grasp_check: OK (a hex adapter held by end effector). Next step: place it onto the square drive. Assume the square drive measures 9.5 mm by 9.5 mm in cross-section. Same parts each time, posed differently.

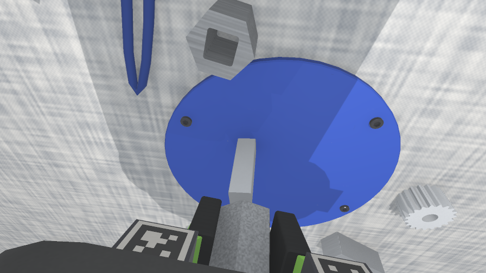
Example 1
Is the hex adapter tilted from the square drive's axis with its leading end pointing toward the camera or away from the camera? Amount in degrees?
2 degrees toward
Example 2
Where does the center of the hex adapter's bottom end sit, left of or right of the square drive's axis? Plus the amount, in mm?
2.8 mm right
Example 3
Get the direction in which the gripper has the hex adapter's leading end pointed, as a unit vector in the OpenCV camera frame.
[0.09, -0.66, 0.74]

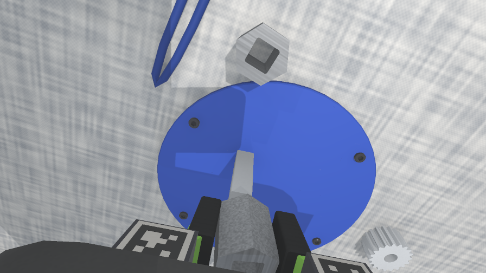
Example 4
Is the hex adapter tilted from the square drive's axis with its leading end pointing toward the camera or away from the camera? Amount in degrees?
1 degree away
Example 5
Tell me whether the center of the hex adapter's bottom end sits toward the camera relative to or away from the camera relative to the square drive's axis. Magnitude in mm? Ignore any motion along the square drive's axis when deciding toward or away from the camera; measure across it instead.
0.3 mm away
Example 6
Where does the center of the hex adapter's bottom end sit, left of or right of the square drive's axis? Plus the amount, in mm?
1.6 mm right
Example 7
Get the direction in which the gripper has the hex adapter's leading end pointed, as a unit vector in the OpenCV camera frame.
[-0.06, -0.44, 0.90]

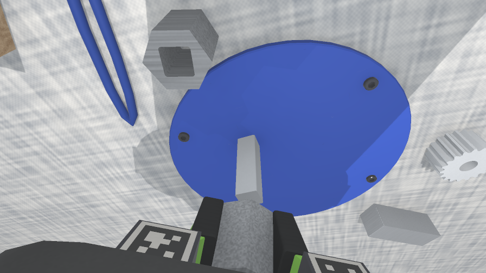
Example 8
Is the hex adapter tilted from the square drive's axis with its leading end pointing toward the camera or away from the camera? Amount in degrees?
4 degrees away
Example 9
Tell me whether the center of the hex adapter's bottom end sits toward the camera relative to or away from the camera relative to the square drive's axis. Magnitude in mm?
0.6 mm away
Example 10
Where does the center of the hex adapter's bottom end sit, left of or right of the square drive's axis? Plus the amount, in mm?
1.5 mm left
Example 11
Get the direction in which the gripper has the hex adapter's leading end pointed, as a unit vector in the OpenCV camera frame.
[0.10, -0.61, 0.79]

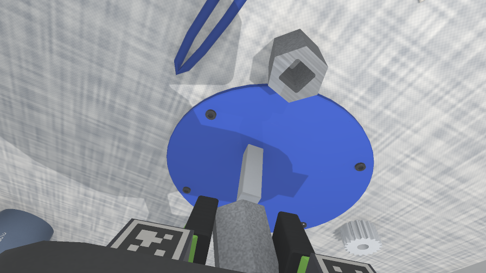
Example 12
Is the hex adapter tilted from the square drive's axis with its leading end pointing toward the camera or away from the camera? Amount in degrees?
6 degrees toward
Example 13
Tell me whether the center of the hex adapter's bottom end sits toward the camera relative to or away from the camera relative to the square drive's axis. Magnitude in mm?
10.1 mm toward
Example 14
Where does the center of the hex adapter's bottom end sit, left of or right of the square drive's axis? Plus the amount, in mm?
4.0 mm left
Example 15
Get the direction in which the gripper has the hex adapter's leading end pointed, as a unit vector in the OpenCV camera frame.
[-0.16, -0.69, 0.71]

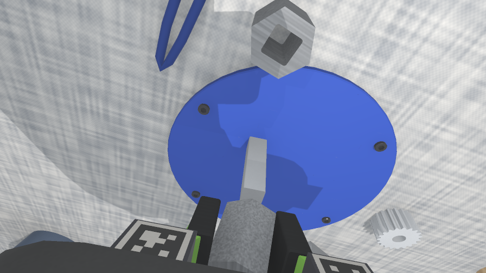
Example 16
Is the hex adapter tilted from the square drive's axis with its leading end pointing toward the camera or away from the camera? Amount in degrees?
3 degrees away
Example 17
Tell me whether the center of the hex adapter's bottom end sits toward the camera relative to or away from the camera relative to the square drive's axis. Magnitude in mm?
1.8 mm away
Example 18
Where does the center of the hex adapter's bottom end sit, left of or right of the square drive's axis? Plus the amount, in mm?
0.1 mm left
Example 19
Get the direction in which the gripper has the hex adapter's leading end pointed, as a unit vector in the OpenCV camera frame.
[0.24, -0.55, 0.80]

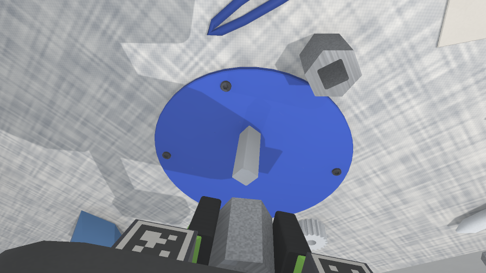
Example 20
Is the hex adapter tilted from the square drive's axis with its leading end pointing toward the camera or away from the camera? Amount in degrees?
6 degrees away
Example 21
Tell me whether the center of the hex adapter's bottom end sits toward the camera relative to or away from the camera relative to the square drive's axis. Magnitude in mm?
3.1 mm toward
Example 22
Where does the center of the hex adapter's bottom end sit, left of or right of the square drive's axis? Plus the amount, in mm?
1.8 mm right
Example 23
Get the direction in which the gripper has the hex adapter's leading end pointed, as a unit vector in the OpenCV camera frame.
[0.05, -0.53, 0.84]

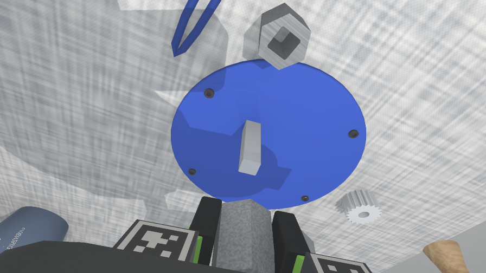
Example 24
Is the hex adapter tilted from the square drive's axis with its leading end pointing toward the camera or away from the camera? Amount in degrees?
1 degree toward
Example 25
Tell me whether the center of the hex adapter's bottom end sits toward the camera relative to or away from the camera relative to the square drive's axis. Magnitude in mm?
3.7 mm toward
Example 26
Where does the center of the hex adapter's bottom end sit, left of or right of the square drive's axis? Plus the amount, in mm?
1.5 mm left
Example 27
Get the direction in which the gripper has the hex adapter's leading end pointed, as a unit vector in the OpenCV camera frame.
[0.01, -0.63, 0.78]

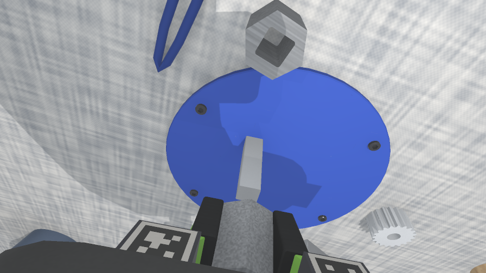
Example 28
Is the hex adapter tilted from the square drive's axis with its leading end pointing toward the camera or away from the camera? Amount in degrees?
0 degrees
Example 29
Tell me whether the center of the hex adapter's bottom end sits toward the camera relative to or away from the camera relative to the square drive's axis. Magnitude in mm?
0.0 mm
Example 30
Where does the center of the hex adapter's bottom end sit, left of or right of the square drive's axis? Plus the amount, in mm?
0.0 mm
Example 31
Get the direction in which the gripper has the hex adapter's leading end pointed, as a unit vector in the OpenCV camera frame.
[0.10, -0.61, 0.79]
